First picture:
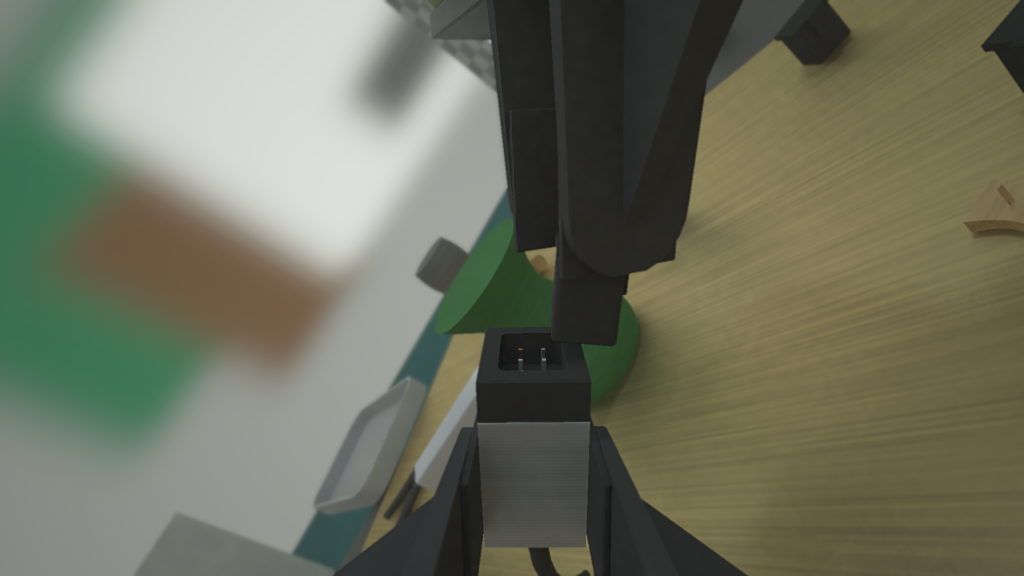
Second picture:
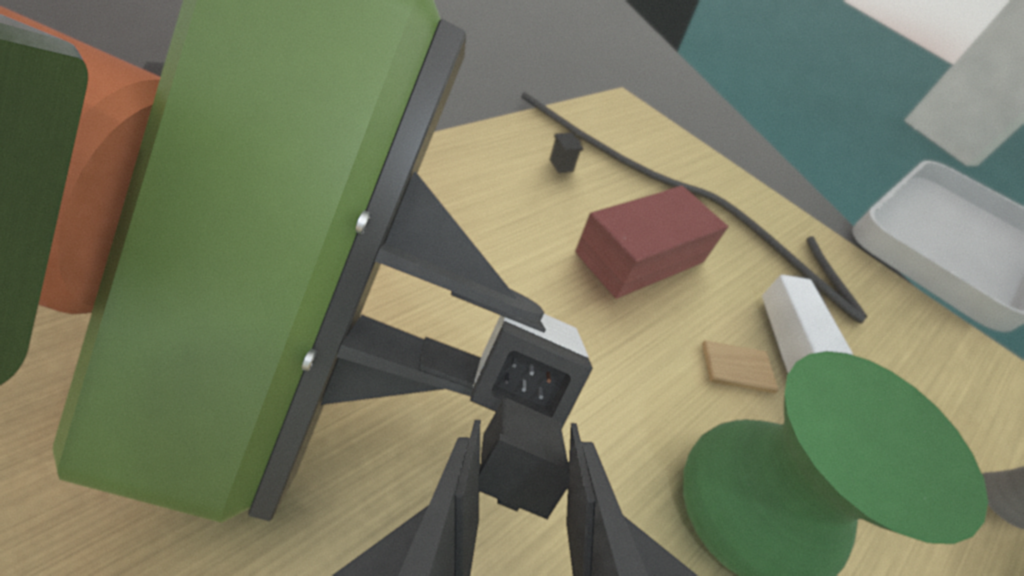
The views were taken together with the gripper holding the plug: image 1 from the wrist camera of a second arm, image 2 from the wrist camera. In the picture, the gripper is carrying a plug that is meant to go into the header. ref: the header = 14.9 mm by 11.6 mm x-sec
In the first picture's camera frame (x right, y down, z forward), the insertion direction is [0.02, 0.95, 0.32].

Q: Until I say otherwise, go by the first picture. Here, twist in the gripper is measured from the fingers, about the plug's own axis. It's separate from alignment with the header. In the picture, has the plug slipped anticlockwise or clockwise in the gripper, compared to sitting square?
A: clockwise
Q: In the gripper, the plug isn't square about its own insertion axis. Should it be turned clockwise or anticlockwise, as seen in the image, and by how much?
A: anticlockwise, 26°
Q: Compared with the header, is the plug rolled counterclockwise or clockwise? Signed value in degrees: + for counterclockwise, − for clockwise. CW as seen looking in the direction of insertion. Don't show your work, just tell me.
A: -3
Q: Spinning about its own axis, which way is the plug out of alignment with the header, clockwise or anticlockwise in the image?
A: It's out clockwise.
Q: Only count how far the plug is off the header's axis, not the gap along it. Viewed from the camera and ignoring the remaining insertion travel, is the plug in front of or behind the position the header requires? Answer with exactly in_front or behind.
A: behind
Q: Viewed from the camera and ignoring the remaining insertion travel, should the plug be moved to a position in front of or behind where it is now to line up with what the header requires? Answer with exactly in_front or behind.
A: in_front
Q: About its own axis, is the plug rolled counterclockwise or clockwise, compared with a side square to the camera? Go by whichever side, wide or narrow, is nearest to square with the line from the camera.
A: counterclockwise
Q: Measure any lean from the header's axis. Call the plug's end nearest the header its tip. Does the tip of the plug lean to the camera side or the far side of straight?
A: It leans to the camera side, by 4°.
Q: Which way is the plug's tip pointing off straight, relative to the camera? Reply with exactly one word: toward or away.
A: toward
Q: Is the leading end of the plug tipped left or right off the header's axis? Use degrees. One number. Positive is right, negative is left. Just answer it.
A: -4
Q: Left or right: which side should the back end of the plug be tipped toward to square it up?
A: Left
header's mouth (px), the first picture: [532, 350]
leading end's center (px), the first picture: [581, 330]
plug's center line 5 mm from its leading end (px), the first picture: [583, 303]
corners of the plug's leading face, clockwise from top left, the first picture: [550, 316], [606, 320], [617, 347], [551, 342]
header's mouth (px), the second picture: [530, 385]
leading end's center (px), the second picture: [521, 429]
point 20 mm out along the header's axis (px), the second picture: [532, 428]
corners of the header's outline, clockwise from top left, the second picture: [510, 348], [573, 376], [550, 421], [488, 394]
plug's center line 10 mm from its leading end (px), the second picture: [523, 458]
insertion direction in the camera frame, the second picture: [0.02, -0.18, 0.98]
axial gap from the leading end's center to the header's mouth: 2.9 mm
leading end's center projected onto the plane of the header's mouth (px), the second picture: [521, 423]
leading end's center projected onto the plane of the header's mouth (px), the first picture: [580, 344]
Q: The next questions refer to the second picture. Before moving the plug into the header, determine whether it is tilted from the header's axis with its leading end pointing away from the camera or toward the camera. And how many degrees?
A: 6° toward
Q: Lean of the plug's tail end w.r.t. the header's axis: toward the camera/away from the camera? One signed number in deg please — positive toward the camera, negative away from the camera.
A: -6
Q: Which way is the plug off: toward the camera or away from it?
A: Away from the camera, 8.8 mm.
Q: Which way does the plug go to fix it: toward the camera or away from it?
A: Toward the camera, 8.8 mm.
